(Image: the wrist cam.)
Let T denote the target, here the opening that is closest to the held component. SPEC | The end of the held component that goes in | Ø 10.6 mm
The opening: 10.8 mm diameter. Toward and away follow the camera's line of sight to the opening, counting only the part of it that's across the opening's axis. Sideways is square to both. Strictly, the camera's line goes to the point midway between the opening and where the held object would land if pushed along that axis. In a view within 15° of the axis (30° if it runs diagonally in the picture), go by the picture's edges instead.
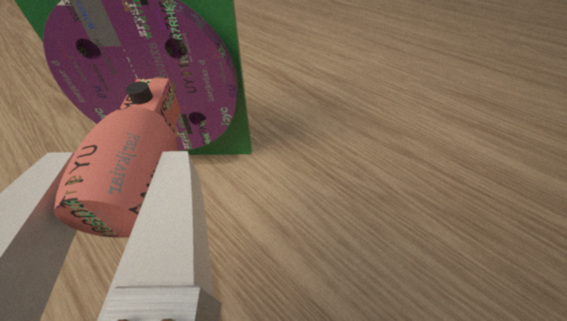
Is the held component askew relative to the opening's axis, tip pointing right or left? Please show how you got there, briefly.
Tip at x=163, y=87
50 mm back along its center line: x=119, y=184
If it were straight, that would be at x=112, y=180
The difference has a component of 8.9 px right
At about 3.89 px/mm, that's 8.9 / 3.89 = 2.3 mm
Its back end leans asin(2.3 / 50) = 3° that way, so its tip points left
Answer: left
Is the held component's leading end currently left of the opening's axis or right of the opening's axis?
right
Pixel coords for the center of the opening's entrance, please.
x=176, y=49
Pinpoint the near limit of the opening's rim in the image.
x=181, y=40
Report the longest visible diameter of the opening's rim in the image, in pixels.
26
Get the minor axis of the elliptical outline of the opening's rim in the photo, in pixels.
19
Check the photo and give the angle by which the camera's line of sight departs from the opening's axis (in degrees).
31
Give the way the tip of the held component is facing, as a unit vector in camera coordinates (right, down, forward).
[-0.04, -0.77, 0.64]
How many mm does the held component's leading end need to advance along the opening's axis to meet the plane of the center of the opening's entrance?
28.6 mm
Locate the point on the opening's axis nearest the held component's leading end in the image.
x=157, y=79
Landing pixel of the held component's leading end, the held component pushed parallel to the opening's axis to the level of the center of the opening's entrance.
x=180, y=56
